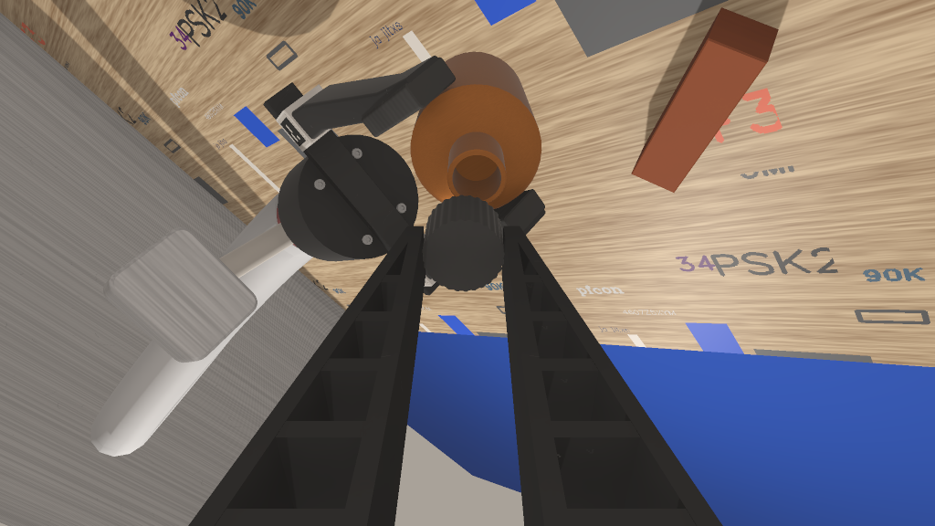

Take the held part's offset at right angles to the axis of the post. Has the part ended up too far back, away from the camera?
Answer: Yes
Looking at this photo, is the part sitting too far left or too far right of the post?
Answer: It's sitting too far left.
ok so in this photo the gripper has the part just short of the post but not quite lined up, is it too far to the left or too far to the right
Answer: too far to the left
